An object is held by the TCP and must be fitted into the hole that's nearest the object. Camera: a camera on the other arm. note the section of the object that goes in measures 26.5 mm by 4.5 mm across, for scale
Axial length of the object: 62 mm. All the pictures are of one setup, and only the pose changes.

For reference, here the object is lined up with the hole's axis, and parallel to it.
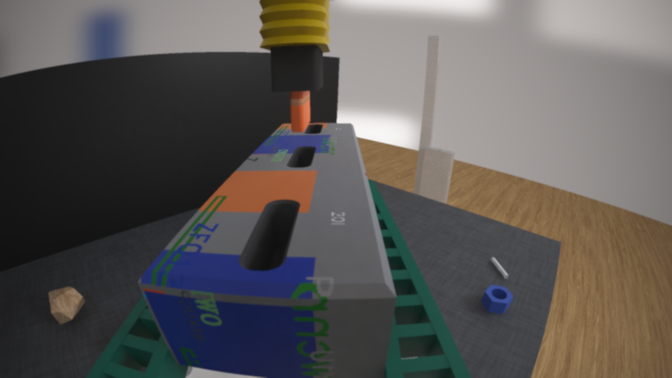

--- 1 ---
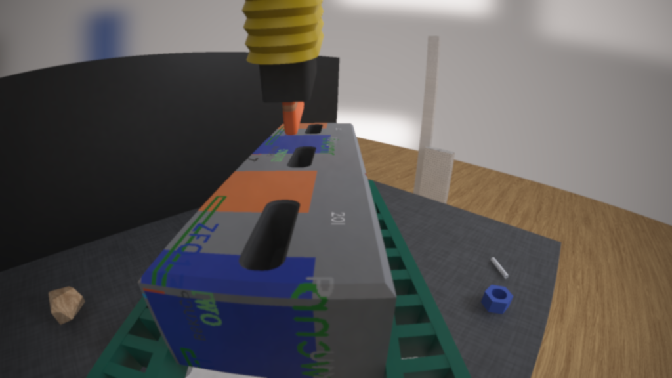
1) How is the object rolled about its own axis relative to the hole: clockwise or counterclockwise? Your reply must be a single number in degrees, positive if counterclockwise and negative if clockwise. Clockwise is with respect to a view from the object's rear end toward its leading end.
0
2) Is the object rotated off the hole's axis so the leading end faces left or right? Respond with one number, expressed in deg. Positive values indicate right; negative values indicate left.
2
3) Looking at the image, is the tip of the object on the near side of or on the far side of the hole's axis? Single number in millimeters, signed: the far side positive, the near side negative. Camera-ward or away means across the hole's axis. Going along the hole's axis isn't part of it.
0.7
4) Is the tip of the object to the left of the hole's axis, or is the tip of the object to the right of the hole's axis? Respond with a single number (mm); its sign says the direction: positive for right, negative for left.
-2.5
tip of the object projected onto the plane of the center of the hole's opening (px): x=296, y=155
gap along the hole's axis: 14.5 mm

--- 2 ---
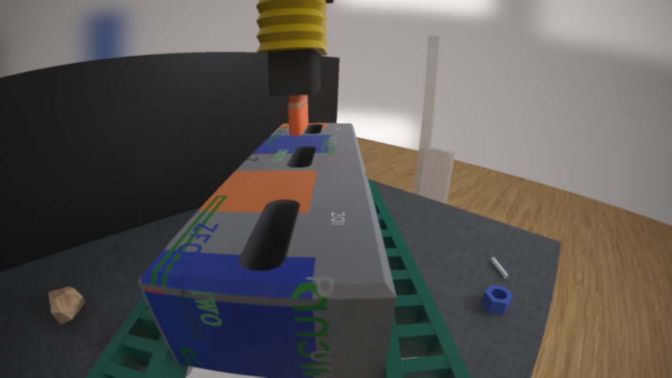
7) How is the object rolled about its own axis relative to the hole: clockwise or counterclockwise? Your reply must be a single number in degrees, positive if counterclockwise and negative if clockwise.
0
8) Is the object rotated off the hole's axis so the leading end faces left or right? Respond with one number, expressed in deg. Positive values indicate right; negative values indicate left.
0
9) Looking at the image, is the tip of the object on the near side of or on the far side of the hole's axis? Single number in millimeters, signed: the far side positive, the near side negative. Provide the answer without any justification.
0.5
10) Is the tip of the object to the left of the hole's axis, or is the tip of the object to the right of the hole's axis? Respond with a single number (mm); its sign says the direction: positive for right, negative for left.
-0.9
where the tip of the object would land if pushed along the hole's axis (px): x=300, y=155
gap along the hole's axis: 10.6 mm

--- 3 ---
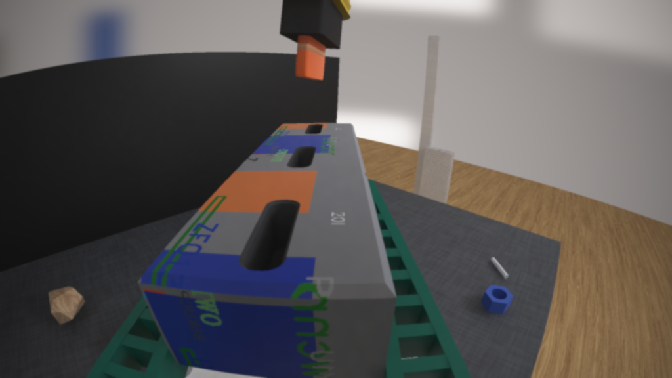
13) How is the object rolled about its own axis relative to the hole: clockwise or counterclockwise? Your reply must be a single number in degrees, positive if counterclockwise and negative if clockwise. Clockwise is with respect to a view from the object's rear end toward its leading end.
-11
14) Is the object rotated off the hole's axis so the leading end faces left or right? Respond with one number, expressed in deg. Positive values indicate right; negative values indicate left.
-5
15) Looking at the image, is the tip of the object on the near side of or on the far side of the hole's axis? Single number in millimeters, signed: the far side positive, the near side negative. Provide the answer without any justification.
3.2
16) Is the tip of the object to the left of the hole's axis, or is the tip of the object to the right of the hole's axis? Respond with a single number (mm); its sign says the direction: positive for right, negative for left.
3.8
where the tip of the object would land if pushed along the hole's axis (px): x=312, y=153
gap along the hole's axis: 30.2 mm

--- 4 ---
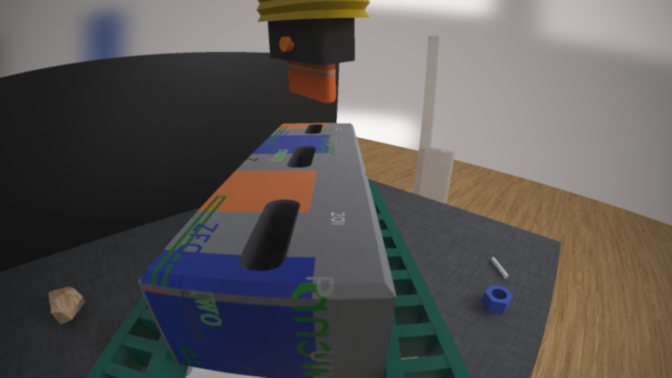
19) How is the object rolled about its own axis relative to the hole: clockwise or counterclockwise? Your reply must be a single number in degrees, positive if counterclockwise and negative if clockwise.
40
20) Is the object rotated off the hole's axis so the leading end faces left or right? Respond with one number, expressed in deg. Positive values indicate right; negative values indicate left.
2
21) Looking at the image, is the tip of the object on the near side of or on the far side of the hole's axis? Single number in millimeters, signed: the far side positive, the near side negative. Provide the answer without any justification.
0.4
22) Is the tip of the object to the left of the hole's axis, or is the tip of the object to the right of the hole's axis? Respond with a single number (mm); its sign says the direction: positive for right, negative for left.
3.8
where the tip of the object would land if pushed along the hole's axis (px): x=312, y=155
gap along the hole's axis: 23.6 mm

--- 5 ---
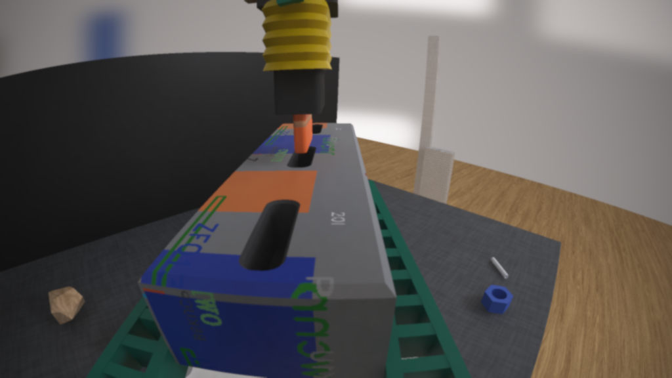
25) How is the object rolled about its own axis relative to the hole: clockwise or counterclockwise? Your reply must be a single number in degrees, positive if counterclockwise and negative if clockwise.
0
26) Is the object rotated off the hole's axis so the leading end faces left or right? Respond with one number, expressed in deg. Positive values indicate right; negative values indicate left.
0
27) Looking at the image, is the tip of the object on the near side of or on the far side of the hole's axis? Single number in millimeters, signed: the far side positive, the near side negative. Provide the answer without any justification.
0.9
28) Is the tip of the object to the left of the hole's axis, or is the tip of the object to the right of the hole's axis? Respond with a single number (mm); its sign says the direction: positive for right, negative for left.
0.7
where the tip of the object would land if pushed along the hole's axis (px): x=304, y=155
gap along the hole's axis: 4.2 mm

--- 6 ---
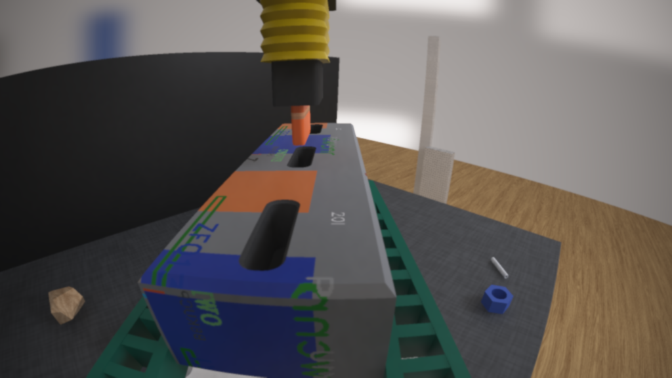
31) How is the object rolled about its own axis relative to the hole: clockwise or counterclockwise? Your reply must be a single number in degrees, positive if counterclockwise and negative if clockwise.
0
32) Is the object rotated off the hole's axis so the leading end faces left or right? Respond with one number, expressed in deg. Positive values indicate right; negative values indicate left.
0
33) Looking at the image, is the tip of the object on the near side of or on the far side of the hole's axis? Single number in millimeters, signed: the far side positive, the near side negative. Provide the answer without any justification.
0.3
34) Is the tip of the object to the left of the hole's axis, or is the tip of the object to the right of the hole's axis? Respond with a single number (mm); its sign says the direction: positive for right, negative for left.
0.0
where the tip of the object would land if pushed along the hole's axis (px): x=302, y=155
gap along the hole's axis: 7.2 mm
